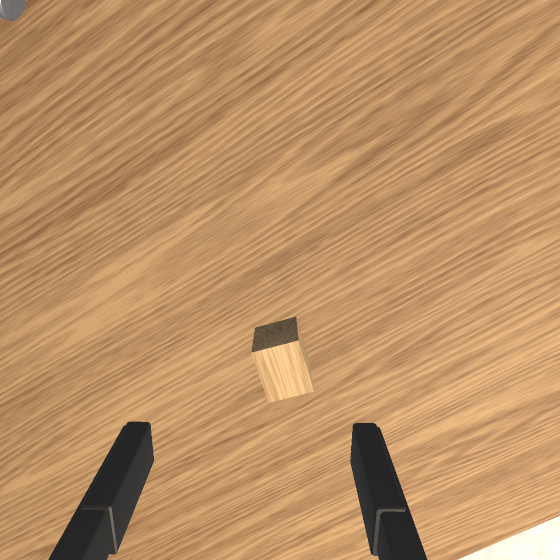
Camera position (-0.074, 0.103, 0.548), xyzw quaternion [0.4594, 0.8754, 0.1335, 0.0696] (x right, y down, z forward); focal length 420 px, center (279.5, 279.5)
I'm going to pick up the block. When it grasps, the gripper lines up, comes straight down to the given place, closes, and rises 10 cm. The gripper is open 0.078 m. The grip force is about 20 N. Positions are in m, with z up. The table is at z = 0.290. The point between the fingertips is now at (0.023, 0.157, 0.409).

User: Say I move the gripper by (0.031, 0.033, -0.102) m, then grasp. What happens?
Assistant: It slips out as the fingers close.
